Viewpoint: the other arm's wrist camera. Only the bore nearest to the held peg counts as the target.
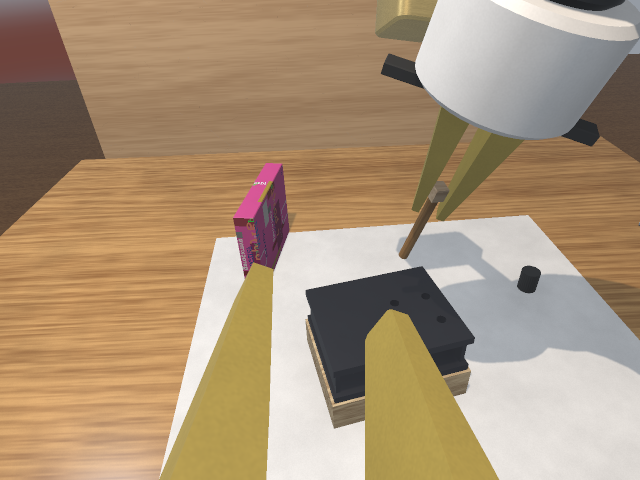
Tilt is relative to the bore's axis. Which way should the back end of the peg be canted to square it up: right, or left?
It should be canted left.
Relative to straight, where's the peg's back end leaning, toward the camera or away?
It's leaning toward the camera.
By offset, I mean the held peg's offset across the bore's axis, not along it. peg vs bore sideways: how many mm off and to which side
3.2 mm, right
